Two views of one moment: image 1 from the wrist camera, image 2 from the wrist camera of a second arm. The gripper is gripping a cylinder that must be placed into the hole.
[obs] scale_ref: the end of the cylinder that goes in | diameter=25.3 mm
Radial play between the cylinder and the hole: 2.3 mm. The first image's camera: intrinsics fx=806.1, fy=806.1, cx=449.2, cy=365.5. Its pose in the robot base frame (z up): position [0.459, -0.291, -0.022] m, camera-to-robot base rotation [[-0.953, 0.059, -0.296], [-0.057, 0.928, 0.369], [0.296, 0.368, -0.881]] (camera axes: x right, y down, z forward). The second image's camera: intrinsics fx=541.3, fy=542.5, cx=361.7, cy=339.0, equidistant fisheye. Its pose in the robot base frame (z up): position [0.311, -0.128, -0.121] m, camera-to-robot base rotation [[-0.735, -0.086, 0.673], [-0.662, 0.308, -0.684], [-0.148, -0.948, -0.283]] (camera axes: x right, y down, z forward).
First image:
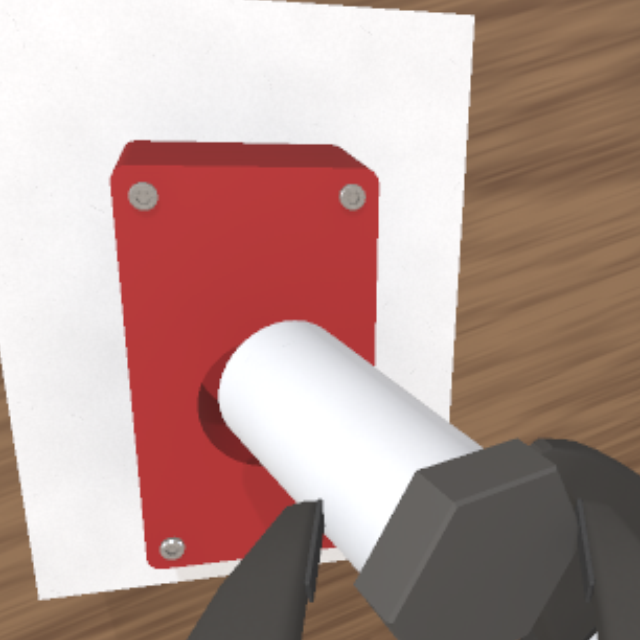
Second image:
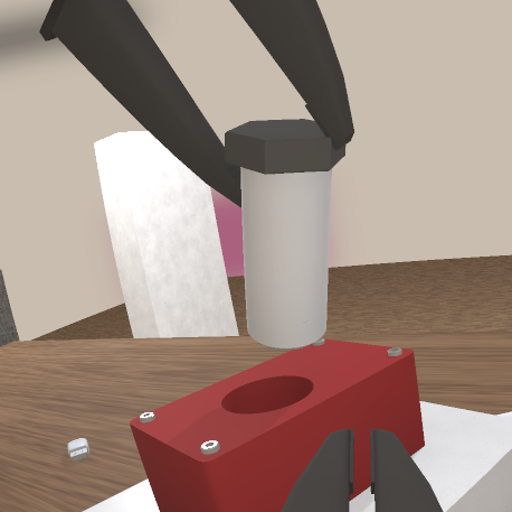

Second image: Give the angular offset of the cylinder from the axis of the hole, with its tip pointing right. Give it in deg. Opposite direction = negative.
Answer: -8

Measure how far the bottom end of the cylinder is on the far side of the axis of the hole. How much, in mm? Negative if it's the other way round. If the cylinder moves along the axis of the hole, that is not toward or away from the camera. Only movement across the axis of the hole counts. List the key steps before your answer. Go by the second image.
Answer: The second image: tip at [286, 331], hole at [267, 393]
The first image: tip at [279, 379], hole at [271, 403]
Let g be the gap along the axis, d the offset away from the second image's camera, and s the offset to the right in the second image
s ≈ 10.2 mm
In the second image it looks 18.1 mm out along the axis: 0.94 g + 0.35 d - 0.01 s = 18.1
In the first image it looks -4.0 mm out along the axis: 0.42 g - 0.66 d - 0.62 s = -4.0
Solving: g = 16.7 mm, d = 7.1 mm
Answer: 7.1

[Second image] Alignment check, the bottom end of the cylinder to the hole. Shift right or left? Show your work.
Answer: Tip at [286, 331], hole at [267, 393]
Gap along the axis ≈ 16.7 mm
Pushed straight in, it lands at [296, 379]
Its miss has a component of 31.5 px right
Scale that way ≈ 3.1 px/mm
Offset = 31.5 / 3.1 = 10.2 mm
Answer: Left

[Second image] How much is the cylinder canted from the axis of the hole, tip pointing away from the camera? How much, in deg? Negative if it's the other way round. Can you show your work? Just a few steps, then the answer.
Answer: If it were straight, the cylinder would be seen about 76° from end-on
It's seen about 58° from end-on
Its back end leans 76 - 58 = 18° closer to the camera, so its tip points farther from the camera
Answer: 18

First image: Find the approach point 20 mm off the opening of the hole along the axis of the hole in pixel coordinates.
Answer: [281, 446]

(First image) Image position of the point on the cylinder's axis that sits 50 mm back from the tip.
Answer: [433, 520]

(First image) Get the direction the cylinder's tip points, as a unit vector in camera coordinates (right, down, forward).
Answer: [-0.59, -0.39, 0.70]

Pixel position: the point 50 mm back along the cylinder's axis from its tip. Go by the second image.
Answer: [286, 178]

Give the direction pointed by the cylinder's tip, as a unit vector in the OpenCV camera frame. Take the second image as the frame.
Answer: [-0.06, 0.84, 0.54]

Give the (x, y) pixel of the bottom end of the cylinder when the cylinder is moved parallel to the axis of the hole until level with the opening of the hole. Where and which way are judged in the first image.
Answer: [270, 348]
